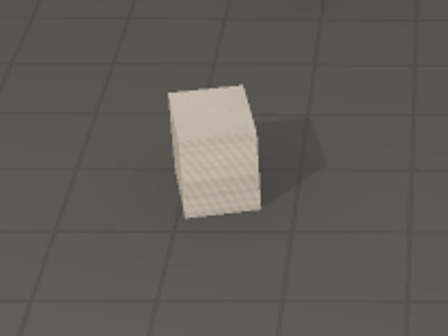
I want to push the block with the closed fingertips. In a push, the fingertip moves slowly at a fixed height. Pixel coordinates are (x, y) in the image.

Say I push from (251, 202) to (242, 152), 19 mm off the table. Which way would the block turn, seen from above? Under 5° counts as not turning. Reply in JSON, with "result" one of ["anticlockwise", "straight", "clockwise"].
{"result": "anticlockwise"}

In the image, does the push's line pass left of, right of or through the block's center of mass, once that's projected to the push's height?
Right of it

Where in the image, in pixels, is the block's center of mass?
(214, 150)

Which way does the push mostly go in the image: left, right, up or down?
up
